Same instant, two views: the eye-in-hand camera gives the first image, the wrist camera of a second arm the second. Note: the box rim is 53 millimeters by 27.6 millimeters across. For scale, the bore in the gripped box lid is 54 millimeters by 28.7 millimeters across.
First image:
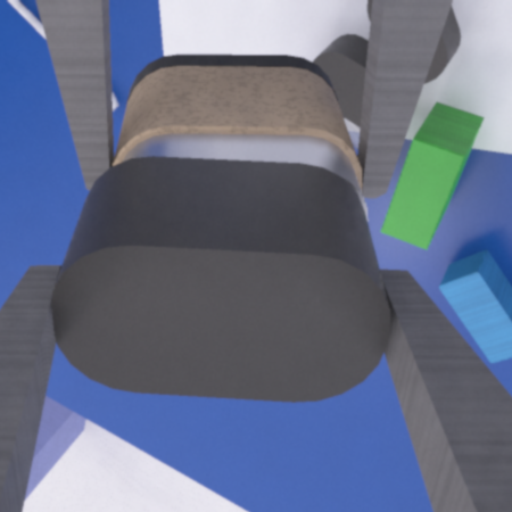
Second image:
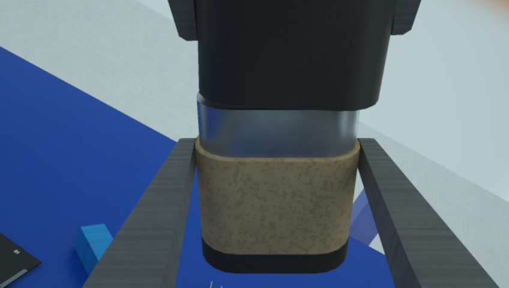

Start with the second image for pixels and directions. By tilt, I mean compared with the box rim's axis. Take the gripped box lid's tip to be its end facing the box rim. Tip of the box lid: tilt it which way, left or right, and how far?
2° to the right
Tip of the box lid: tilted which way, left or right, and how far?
2° to the left
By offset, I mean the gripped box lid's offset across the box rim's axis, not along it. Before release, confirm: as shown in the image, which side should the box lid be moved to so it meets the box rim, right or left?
Left
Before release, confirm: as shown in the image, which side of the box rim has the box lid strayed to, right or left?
Right
